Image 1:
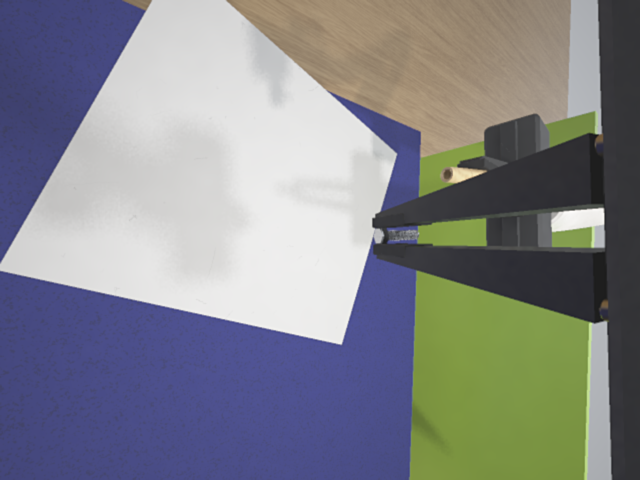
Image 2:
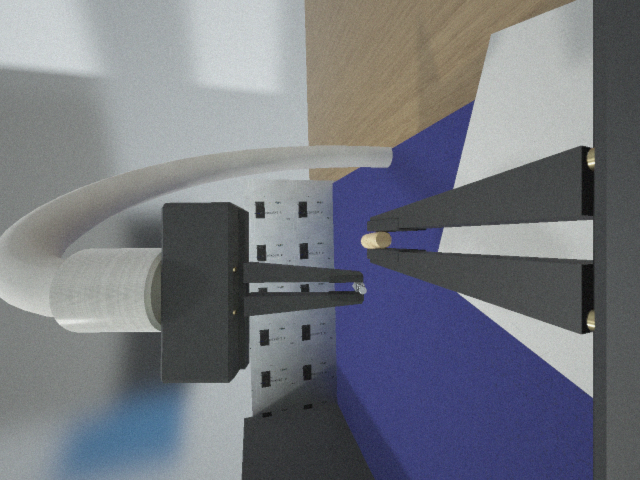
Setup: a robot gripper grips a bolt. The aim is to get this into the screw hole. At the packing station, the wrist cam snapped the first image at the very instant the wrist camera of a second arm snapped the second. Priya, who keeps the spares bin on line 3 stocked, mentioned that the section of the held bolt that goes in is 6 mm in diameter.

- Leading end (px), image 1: (416, 234)
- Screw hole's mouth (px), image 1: (446, 174)
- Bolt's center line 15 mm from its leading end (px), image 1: (395, 235)
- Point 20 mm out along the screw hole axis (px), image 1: (423, 172)
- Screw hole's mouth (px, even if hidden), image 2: (368, 241)
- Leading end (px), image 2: (363, 290)
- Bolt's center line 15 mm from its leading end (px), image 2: (360, 287)
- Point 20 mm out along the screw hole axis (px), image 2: (362, 241)
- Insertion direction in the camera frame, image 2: [0.05, -0.03, -1.00]
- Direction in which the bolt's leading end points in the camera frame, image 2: [-0.01, -0.03, -1.00]
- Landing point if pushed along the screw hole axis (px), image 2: (371, 296)
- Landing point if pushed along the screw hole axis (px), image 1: (446, 233)

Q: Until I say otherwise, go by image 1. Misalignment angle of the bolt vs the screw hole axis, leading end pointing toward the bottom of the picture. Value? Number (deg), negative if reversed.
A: -0.5

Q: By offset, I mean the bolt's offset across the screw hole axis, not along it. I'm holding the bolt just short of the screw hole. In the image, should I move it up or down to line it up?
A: up

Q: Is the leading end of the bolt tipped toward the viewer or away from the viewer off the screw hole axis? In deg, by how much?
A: 3.3° toward
